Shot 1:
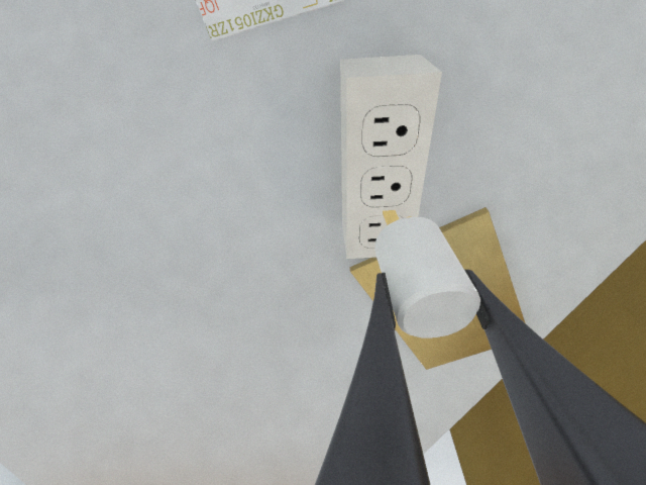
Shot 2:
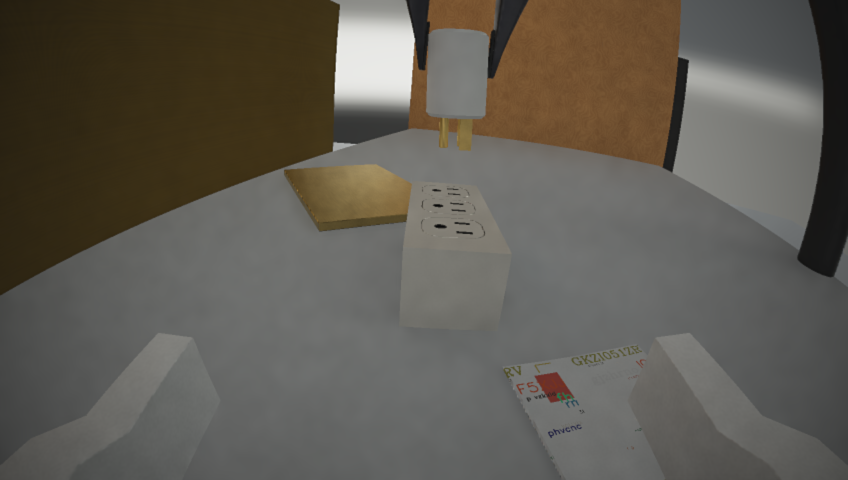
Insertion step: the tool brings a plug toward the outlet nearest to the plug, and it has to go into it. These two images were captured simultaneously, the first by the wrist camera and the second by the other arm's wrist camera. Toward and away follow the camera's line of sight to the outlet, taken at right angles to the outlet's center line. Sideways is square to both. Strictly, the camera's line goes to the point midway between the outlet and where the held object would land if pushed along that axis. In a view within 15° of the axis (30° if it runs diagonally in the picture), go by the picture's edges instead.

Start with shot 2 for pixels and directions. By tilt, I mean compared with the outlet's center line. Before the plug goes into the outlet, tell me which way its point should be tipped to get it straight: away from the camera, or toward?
Toward

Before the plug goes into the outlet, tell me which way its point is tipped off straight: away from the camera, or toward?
Away

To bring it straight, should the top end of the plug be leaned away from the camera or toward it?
Lean it 1.7 degrees away from the camera.

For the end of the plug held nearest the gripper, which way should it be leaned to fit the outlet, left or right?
right

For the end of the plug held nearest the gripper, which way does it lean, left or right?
left

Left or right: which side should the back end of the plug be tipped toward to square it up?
Right
